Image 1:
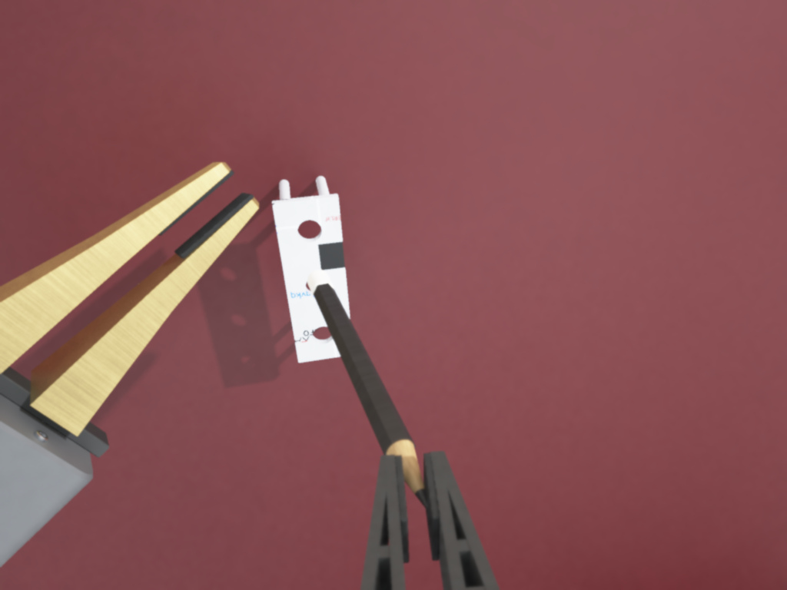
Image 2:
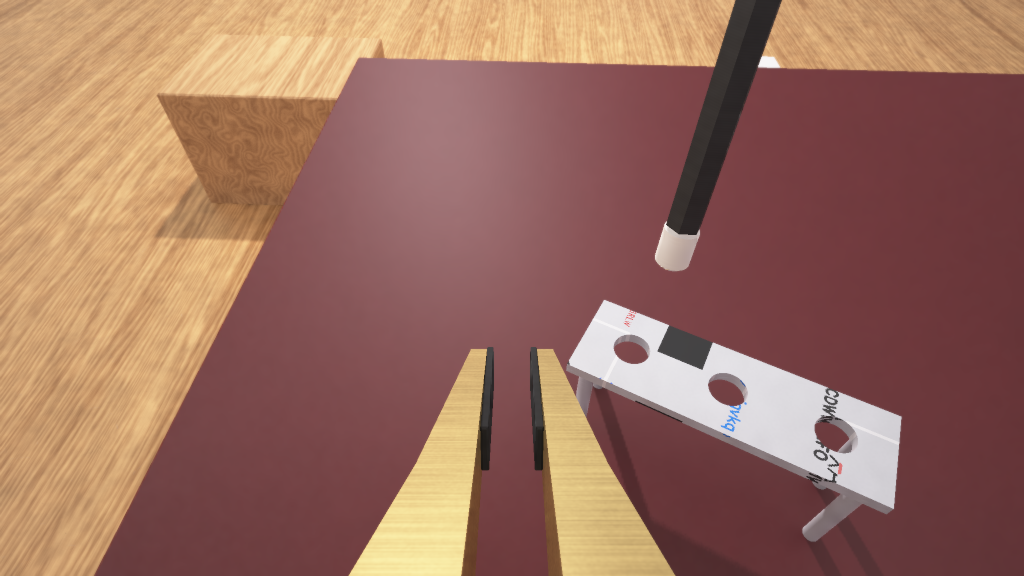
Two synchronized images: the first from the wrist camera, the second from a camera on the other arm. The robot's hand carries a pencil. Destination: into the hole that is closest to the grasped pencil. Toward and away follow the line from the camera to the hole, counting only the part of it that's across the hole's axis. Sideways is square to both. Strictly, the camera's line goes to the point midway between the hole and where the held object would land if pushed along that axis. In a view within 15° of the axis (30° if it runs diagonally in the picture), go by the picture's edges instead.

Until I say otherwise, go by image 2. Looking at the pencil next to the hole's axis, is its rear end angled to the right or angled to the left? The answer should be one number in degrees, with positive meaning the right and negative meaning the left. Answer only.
+1

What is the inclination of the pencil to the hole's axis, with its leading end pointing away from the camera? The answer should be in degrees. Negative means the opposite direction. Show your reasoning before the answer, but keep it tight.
If it were straight, the pencil would be seen about 47° from end-on
It's seen about 55° from end-on
Its rear end leans 55 - 47 = 8° further from the camera, so its leading end points nearer to the camera
Answer: -8
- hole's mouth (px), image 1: (309, 231)
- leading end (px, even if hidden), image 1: (317, 278)
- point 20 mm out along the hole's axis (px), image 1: (312, 249)
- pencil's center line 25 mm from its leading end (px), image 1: (331, 308)
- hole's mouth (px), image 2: (631, 349)
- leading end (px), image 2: (670, 263)
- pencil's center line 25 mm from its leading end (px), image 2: (699, 178)
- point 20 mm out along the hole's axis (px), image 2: (643, 308)
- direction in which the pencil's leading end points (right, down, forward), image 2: [-0.08, 0.76, 0.65]
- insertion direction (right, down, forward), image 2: [0.00, 0.67, 0.74]
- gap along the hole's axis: 40.4 mm
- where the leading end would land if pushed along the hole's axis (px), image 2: (643, 353)
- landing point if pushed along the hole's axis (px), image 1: (311, 238)

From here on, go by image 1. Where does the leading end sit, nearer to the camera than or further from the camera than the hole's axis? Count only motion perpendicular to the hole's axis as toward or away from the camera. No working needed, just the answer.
further

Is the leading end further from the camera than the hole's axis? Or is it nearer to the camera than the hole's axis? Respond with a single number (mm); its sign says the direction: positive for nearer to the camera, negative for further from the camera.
-3.7
